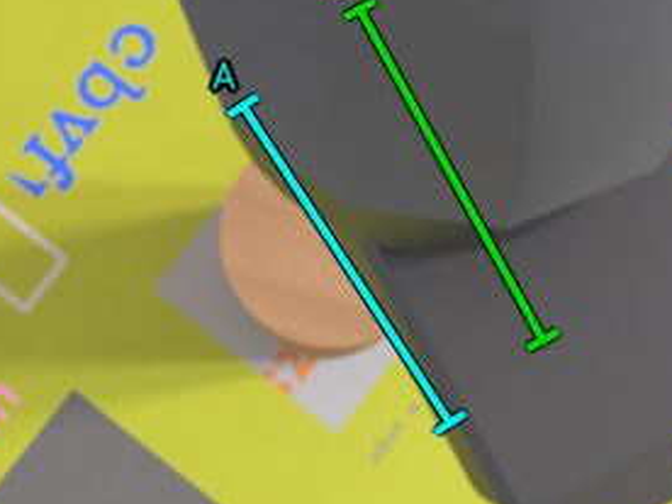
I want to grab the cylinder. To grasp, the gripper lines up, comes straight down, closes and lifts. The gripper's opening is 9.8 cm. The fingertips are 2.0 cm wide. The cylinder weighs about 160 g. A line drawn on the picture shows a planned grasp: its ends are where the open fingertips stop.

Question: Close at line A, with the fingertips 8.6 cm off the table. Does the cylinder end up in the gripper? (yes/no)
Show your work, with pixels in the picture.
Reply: Open fingertips: (242, 105) and (450, 422)
Way in: clear.
The fingers overlap it by 3.2 cm from their tips.
Width at the pads: 5.4 cm
Once gripped, the pads press on it head-on.
Weight: about 160 g
Center of mass: (329, 256), 0.1 cm horizontally from the middle of where it's gripped
The pads can hold that.
Answer: yes
